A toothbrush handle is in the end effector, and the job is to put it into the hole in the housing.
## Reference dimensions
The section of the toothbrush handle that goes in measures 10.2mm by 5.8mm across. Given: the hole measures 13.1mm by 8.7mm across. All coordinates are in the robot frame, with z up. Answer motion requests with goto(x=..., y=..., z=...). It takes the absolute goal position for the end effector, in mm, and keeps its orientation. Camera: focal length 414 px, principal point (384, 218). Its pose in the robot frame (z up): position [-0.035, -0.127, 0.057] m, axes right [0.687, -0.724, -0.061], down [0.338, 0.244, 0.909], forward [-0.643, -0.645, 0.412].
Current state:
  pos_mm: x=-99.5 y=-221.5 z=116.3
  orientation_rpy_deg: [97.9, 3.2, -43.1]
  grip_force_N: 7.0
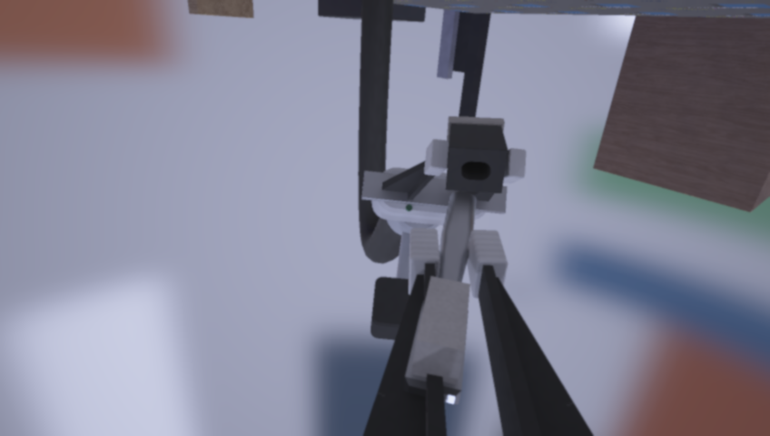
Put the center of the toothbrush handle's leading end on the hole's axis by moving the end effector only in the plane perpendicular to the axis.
goto(x=-95.4, y=-224.4, z=114.6)
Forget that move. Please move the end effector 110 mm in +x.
goto(x=10.5, y=-221.5, z=116.3)
